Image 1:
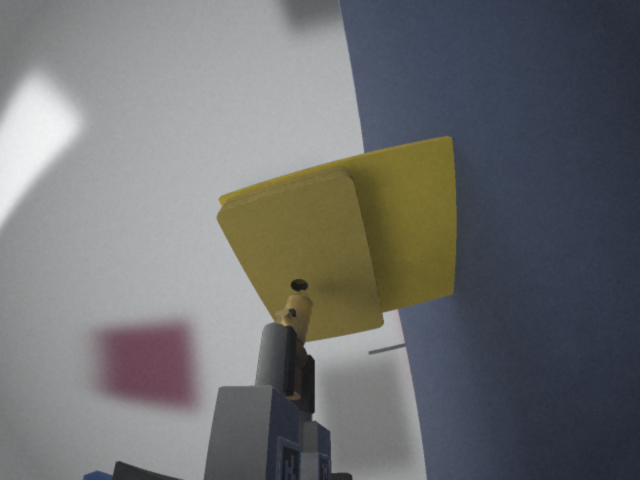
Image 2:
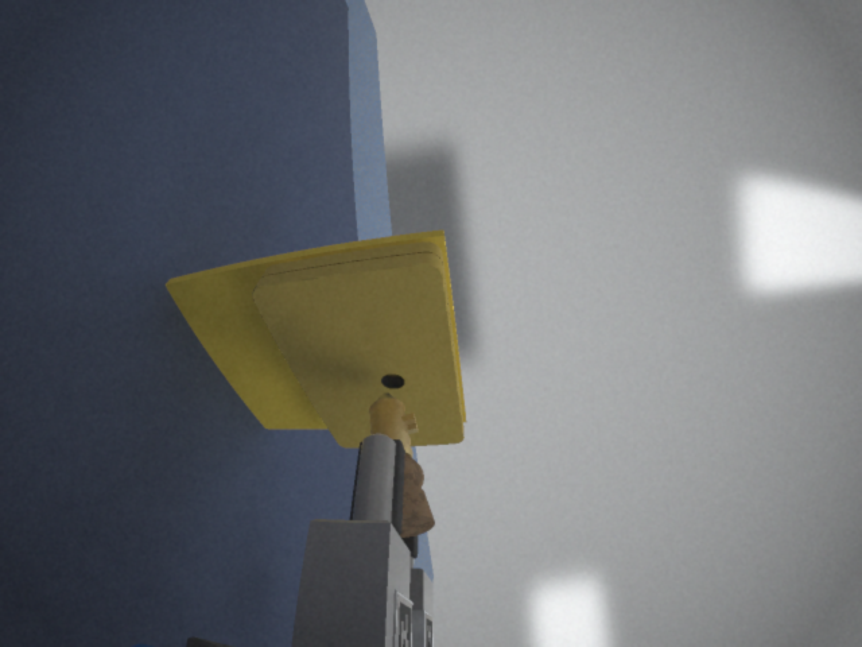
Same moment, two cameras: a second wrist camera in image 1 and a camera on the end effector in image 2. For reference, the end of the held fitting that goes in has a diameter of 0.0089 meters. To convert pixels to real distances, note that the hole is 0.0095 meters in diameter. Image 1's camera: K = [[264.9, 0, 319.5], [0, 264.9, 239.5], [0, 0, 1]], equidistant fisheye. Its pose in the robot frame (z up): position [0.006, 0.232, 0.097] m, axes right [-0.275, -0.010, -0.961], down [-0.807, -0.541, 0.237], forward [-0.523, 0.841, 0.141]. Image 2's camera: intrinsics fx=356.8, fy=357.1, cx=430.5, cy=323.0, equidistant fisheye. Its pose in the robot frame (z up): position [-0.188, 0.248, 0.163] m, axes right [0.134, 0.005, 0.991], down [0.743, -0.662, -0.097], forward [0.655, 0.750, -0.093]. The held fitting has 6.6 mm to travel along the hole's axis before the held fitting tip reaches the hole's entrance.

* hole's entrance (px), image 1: [299, 285]
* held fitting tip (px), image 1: [303, 292]
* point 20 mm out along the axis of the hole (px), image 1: [297, 313]
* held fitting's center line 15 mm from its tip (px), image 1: [296, 316]
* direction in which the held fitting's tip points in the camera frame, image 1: [0.15, -0.63, 0.76]
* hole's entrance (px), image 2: [393, 381]
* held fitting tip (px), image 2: [385, 396]
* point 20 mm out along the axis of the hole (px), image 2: [388, 424]
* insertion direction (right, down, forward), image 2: [0.01, -0.66, 0.75]
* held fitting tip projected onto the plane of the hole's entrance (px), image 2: [387, 382]
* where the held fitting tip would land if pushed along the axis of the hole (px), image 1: [303, 283]
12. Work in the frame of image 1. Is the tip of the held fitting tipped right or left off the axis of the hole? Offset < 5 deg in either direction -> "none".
right
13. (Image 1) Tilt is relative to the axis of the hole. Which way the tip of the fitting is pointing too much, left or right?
It points too much to the right.
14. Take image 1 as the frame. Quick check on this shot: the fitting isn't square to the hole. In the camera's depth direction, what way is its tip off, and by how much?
Toward the camera, 7.4°
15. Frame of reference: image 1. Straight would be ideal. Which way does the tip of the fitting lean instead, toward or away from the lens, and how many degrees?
Toward the lens, 7.4°
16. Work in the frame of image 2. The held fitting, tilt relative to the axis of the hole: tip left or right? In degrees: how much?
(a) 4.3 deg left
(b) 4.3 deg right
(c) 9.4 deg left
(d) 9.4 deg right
c
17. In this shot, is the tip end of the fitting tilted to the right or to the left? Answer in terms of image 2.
It's tilted to the left.
